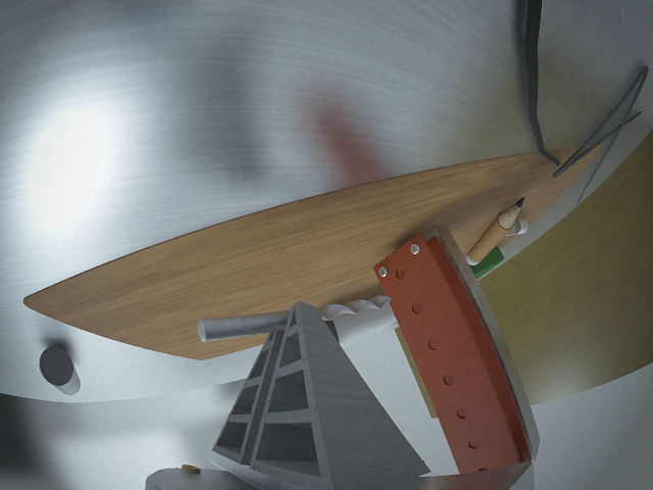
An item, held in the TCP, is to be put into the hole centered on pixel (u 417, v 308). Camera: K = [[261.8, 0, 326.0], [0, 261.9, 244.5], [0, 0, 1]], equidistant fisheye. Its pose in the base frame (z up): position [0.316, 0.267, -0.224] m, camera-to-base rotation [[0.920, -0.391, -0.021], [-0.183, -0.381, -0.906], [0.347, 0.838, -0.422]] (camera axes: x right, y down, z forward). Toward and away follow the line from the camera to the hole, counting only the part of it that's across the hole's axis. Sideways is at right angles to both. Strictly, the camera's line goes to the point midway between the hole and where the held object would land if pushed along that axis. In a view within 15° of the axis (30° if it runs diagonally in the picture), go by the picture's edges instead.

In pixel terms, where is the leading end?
(386, 300)

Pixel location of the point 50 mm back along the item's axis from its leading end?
(281, 320)

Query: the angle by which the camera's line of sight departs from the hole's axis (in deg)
29 degrees

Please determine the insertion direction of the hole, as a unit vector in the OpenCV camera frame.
[0.73, 0.04, 0.68]

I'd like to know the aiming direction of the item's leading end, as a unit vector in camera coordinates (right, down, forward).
[0.73, 0.04, 0.68]

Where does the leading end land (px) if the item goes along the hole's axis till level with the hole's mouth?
(409, 295)

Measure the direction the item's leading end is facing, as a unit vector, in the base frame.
[0.64, -0.77, 0.00]

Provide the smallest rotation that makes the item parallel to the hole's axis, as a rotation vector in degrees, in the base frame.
[0, 0, 0]

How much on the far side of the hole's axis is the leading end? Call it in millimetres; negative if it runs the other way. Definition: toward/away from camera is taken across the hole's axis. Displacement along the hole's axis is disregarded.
2.0

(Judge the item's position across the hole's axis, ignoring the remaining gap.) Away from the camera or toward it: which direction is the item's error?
Away from the camera.

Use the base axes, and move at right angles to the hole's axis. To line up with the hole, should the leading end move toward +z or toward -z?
+z
